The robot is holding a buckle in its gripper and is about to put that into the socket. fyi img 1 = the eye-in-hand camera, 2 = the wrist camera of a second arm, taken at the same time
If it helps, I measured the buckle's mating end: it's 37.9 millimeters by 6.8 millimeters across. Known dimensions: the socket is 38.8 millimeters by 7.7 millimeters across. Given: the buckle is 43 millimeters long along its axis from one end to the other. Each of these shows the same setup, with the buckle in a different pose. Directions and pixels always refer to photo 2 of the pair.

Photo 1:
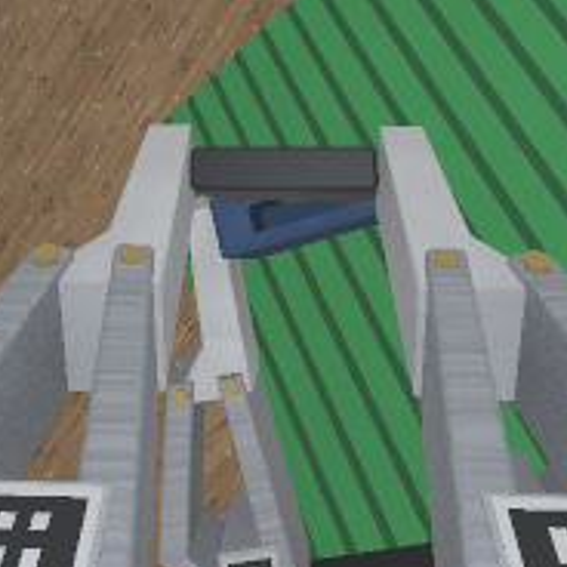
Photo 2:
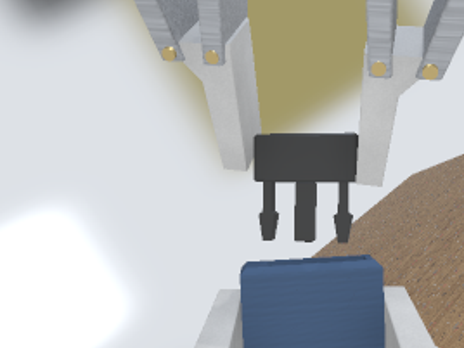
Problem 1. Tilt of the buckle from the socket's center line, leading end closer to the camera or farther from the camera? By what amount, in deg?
closer, 2°
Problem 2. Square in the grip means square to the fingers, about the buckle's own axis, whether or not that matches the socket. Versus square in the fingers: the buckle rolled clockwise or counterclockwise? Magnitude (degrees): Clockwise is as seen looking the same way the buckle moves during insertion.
clockwise, 1°
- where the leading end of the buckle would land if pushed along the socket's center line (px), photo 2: (306, 259)
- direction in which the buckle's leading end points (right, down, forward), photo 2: [-0.01, 1.00, 0.01]

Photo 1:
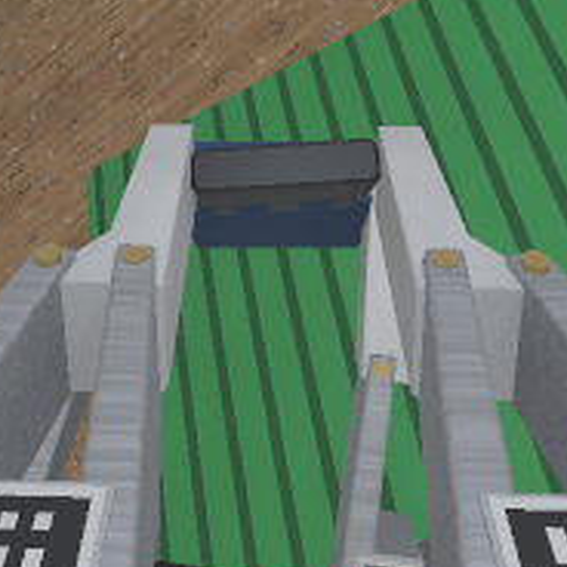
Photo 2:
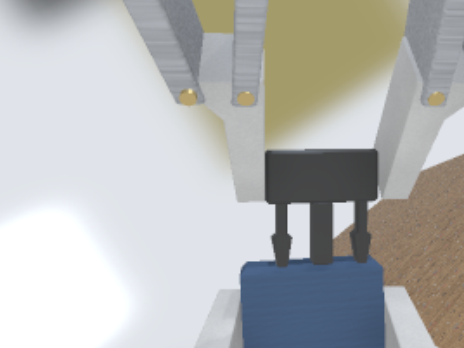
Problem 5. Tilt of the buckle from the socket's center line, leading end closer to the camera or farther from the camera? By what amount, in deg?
farther, 4°
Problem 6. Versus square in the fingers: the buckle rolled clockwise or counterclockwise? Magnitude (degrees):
counterclockwise, 4°
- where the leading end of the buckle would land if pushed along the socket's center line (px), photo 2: (321, 264)
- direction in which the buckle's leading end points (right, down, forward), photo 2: [0.01, 0.99, 0.11]

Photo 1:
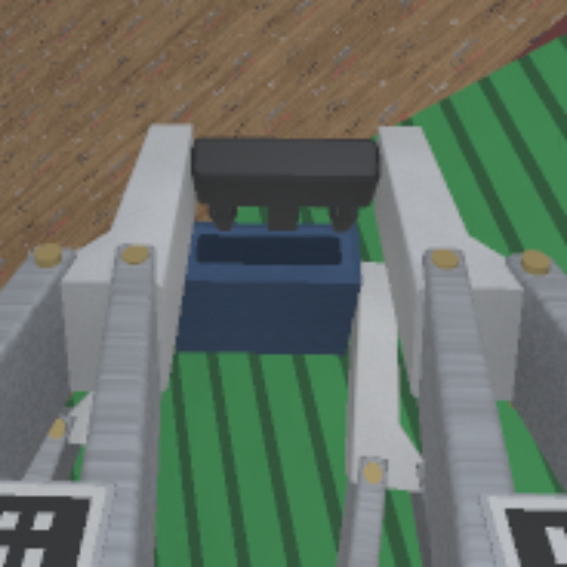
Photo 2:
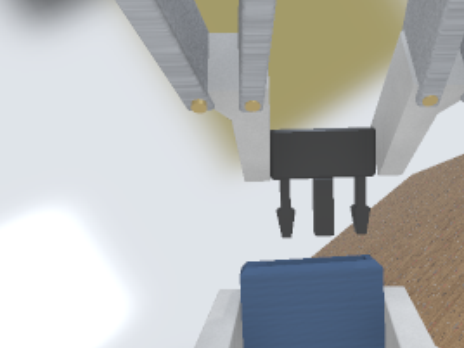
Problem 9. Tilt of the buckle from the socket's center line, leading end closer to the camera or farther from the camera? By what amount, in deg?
farther, 5°
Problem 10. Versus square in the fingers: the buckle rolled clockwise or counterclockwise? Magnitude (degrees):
0°
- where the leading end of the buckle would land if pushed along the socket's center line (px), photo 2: (324, 257)
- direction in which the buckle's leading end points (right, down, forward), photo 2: [0.02, 0.99, 0.13]

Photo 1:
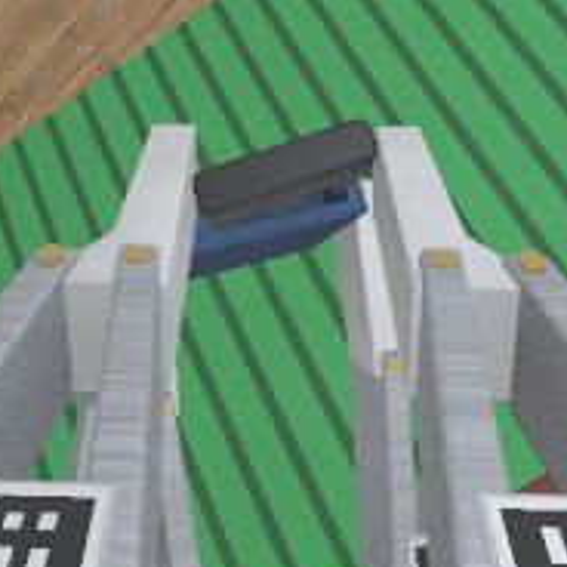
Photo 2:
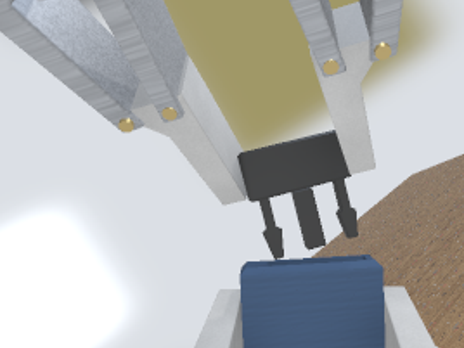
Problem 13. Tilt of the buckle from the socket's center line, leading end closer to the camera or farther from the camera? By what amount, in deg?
farther, 1°
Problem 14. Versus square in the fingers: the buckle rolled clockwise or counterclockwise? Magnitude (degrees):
counterclockwise, 19°
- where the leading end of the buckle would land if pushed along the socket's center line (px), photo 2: (316, 260)
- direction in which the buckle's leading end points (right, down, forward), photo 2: [0.24, 0.97, 0.05]

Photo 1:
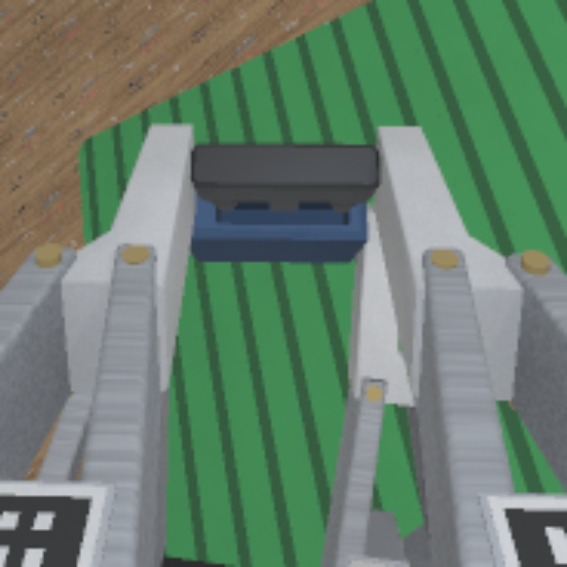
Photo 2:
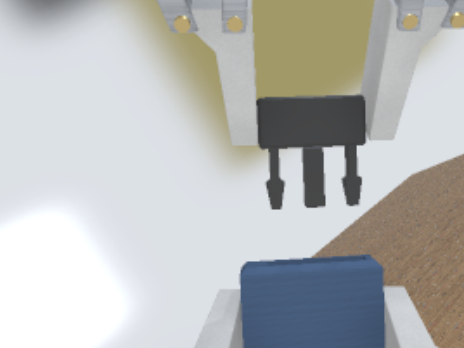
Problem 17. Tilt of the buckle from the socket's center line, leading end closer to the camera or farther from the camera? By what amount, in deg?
0°
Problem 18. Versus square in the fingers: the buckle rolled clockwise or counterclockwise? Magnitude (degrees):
0°
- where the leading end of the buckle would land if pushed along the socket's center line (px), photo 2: (317, 260)
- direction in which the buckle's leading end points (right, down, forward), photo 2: [0.04, 1.00, 0.04]

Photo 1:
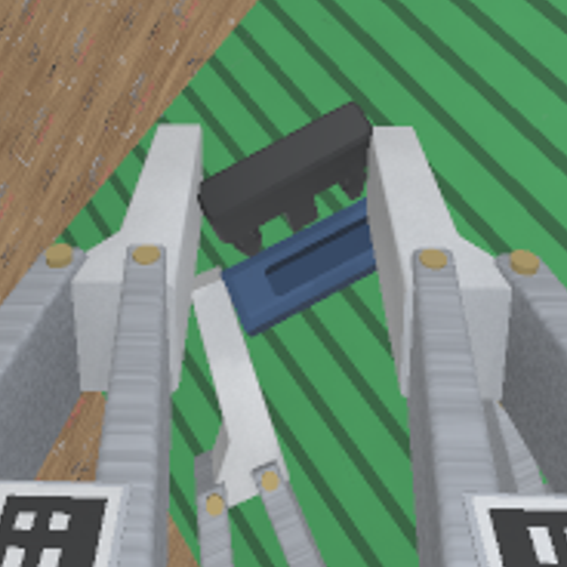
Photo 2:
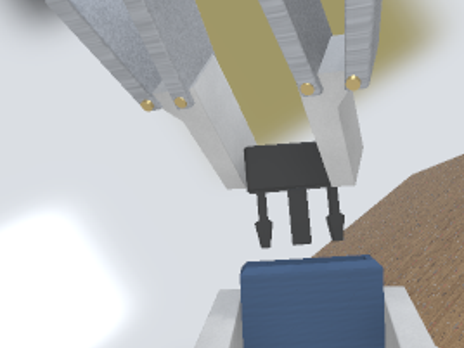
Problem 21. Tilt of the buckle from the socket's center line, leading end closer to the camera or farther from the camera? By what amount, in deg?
closer, 9°
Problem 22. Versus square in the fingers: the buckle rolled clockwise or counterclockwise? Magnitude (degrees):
counterclockwise, 28°
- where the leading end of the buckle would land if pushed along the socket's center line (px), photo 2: (302, 255)
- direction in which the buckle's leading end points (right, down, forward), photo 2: [0.10, 0.99, -0.12]
